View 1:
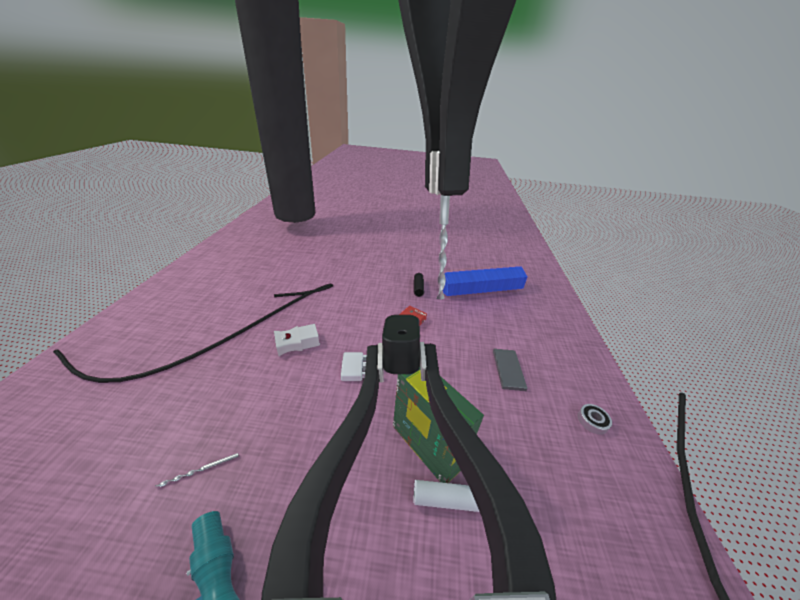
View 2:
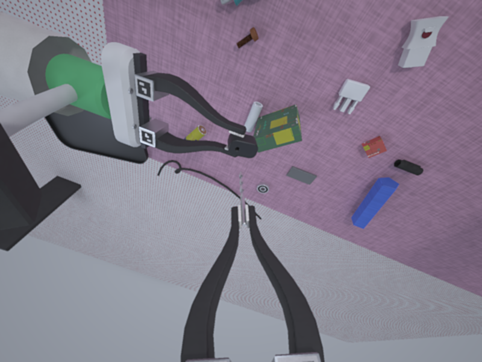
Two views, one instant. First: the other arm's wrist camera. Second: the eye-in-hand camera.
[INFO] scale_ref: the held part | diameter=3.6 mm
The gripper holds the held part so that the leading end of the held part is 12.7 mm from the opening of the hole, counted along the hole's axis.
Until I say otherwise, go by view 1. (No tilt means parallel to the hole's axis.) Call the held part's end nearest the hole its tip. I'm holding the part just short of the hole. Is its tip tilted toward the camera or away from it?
Away from the camera.
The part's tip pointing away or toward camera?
away
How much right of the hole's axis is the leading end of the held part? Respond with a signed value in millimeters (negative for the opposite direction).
16
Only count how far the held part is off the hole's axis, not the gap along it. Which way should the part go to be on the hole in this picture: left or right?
left
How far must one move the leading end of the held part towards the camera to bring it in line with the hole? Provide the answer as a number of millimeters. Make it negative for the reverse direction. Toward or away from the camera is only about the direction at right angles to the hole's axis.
8
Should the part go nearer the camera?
Yes
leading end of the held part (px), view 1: (440, 298)
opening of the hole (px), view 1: (402, 332)
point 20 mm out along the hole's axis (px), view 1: (401, 288)
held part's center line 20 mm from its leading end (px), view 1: (442, 254)
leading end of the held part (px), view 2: (240, 172)
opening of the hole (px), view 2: (237, 149)
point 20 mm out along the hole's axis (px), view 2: (239, 162)
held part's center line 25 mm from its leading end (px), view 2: (242, 191)
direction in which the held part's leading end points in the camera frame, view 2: [-0.04, -0.67, 0.75]
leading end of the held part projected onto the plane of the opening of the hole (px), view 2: (239, 164)
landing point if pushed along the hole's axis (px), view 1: (439, 324)
